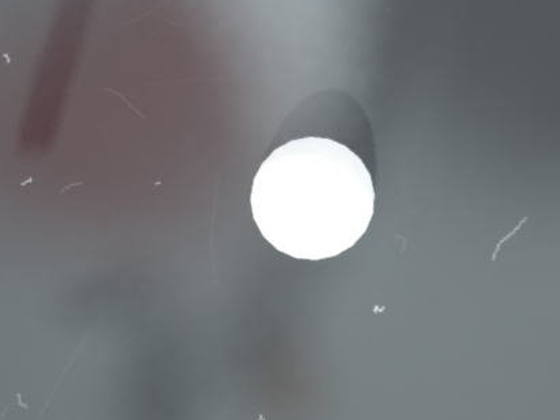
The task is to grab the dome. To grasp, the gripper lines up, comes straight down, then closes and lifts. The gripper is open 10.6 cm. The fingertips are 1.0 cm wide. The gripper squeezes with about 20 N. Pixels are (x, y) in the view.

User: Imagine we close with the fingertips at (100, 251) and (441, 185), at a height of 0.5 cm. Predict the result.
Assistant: It's held firmly, and lifts cleanly.
